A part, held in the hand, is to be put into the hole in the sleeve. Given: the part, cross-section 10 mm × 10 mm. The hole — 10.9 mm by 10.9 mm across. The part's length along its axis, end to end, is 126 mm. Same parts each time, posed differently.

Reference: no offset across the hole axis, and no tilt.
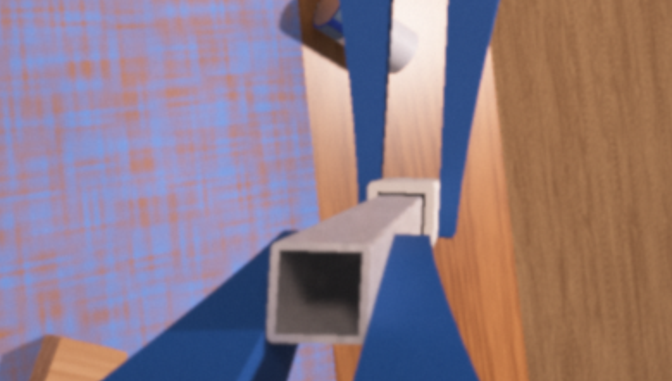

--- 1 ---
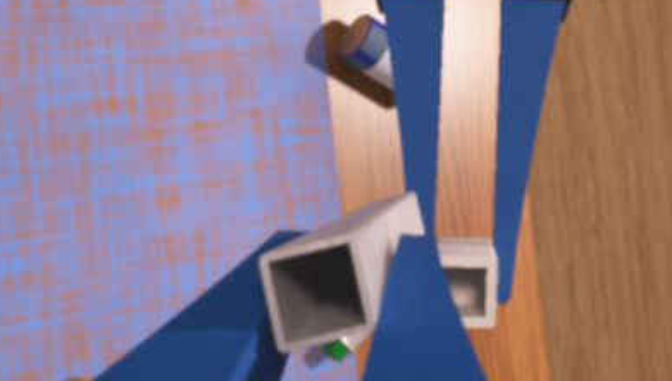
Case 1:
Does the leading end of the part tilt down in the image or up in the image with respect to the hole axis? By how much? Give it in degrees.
0.0 deg
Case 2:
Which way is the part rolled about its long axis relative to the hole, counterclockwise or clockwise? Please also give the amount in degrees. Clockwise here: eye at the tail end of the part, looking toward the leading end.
15.2 deg counterclockwise
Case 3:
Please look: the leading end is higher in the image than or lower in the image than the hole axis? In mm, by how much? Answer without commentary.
16.1 mm higher
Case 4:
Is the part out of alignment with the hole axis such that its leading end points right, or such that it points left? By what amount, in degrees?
0.0 deg
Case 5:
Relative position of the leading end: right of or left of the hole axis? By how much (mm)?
14.1 mm left
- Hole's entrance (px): x=461, y=291
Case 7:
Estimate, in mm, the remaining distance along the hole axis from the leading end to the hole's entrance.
Can't tell exactly when looking along the axis: probably 0 to 21 mm. A look from the side would help.

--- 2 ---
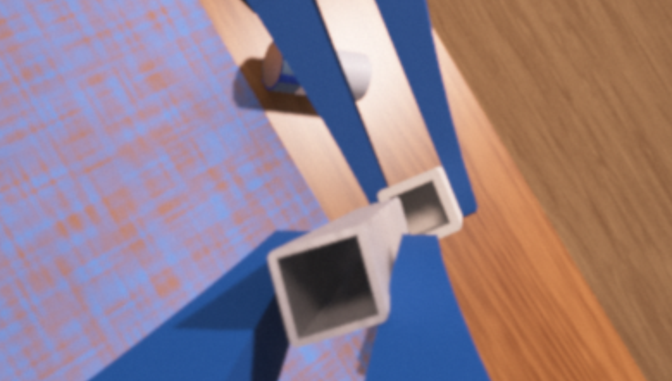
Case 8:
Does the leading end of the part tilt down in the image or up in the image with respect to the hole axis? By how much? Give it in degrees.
0.9 deg down
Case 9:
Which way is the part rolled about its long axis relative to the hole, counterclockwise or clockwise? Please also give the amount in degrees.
6.5 deg clockwise
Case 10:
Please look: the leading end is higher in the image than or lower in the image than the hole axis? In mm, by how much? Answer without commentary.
2.6 mm lower
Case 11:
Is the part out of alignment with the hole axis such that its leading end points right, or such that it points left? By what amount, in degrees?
1.9 deg left
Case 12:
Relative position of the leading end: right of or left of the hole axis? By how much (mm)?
7.5 mm left
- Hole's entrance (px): x=419, y=210
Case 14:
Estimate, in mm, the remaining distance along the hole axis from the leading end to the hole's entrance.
Can't tell exactly when looking along the axis: probably 6 to 32 mm. A look from the side would help.

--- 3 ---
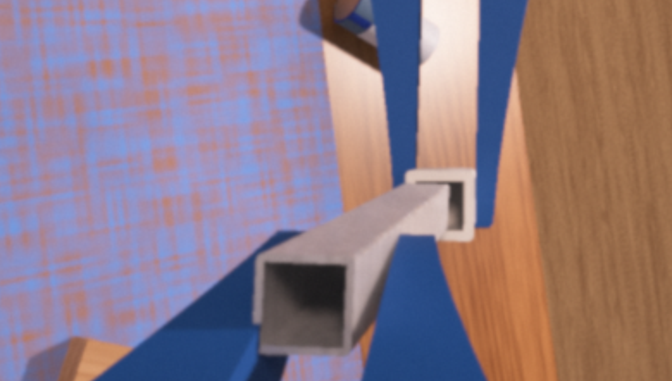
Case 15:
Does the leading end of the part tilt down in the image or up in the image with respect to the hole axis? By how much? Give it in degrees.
1.7 deg up
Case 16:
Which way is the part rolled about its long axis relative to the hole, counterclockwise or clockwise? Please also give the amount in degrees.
1.1 deg clockwise
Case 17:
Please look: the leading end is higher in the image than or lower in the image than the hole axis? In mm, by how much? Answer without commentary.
0.1 mm lower
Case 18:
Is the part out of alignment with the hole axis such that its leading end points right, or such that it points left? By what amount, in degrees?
2.7 deg right
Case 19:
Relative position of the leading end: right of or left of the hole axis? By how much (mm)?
3.1 mm left
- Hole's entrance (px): x=439, y=205
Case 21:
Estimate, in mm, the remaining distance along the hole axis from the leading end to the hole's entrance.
Can't tell exactly when looking along the axis: probably 0 to 21 mm. A look from the side would help.

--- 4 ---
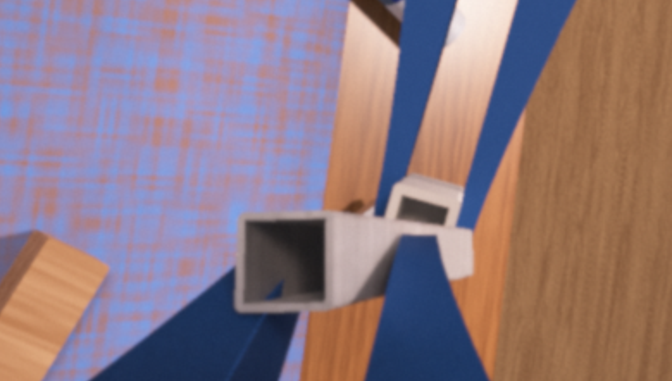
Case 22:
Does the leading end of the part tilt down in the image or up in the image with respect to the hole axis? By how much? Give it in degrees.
6.4 deg down
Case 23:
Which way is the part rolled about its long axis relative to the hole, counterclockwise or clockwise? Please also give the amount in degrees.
16.8 deg counterclockwise
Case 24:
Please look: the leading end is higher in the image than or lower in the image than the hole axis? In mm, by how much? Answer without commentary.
5.9 mm lower
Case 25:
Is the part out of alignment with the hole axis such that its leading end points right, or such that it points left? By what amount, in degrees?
6.3 deg right
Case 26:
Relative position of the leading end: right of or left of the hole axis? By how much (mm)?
6.8 mm right
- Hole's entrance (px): x=419, y=225
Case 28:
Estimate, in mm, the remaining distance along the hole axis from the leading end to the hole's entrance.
Can't tell exactly when looking along the axis: probably 0 to 20 mm. A look from the side would help.

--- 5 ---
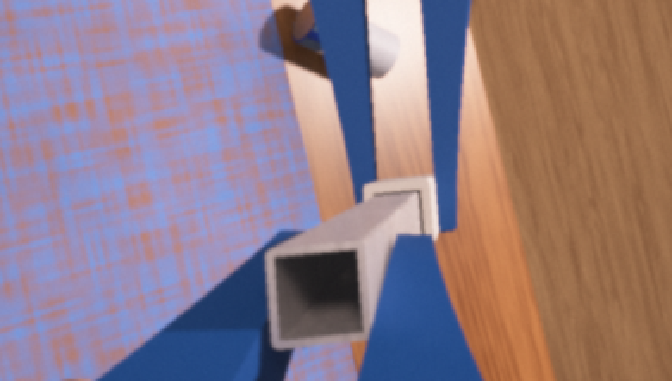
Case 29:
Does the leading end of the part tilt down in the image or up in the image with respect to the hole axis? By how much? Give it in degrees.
0.2 deg up
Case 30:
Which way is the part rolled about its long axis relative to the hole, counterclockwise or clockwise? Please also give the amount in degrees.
0.0 deg
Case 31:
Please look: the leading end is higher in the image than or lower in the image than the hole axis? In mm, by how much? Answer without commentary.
0.2 mm higher
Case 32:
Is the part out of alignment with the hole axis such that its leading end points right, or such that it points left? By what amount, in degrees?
0.1 deg left
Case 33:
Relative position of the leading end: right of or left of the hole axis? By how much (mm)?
0.1 mm right
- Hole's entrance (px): x=398, y=215
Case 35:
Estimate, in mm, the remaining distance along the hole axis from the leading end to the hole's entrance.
Can't tell exactly when looking along the axis: probably 3 to 29 mm. A look from the side would help.
